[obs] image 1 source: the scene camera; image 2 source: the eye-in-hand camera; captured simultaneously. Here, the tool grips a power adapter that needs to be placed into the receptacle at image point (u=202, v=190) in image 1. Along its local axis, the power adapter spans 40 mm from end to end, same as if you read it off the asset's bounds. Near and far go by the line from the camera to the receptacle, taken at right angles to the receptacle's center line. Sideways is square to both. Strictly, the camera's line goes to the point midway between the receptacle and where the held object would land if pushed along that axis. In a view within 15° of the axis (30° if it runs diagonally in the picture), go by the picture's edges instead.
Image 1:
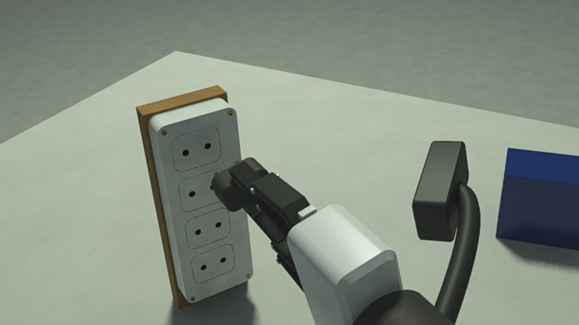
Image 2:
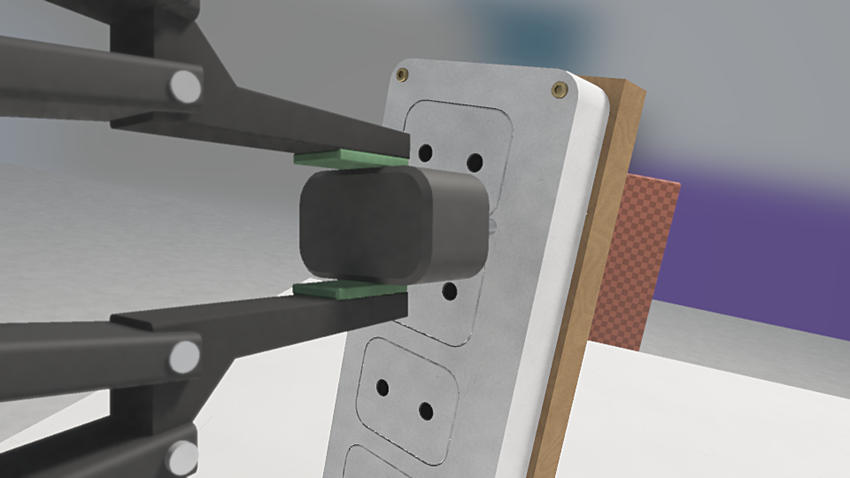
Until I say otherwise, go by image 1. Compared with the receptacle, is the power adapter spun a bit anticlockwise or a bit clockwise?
anticlockwise

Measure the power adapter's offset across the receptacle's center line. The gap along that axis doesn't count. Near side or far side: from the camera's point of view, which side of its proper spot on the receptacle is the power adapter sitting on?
Near side

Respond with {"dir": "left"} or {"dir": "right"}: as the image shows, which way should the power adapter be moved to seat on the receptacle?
{"dir": "left"}

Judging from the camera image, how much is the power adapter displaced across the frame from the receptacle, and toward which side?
26.4 mm toward the right
